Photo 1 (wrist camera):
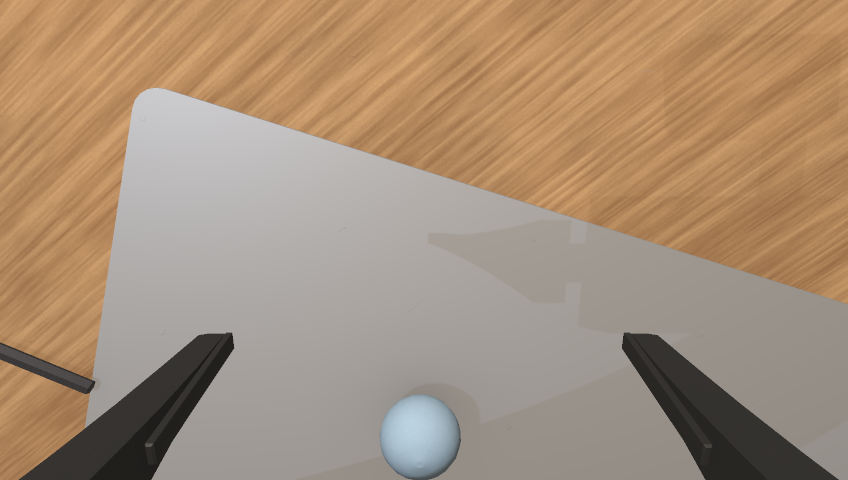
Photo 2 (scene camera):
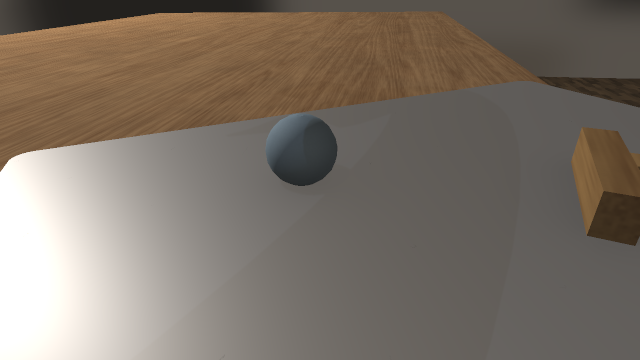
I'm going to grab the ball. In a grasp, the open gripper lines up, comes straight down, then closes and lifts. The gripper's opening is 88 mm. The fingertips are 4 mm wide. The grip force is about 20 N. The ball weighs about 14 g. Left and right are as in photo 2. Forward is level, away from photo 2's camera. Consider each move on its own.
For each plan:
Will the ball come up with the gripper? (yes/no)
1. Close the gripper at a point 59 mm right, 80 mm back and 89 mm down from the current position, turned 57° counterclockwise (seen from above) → yes
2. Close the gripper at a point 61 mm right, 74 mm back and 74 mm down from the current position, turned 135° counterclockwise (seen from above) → no
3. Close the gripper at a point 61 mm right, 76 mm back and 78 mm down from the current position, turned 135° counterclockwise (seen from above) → no
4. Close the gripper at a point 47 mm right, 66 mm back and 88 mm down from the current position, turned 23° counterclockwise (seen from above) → no
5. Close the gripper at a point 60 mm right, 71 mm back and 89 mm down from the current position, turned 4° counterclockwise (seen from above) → yes
